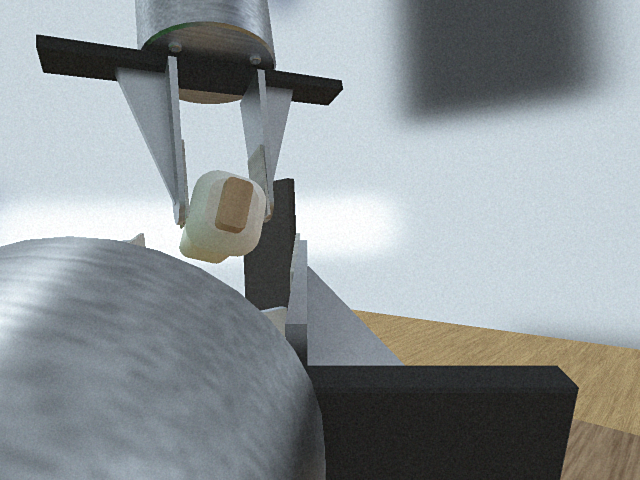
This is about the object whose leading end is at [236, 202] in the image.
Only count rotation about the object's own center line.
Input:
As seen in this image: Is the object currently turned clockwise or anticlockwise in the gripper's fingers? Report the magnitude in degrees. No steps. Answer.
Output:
Clockwise, 17°
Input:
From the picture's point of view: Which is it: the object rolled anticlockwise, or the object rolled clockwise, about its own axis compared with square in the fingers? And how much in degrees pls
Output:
Clockwise, 17°
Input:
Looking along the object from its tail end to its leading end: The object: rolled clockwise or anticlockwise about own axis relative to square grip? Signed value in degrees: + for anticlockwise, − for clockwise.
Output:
17
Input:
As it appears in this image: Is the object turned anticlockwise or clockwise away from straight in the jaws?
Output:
Clockwise
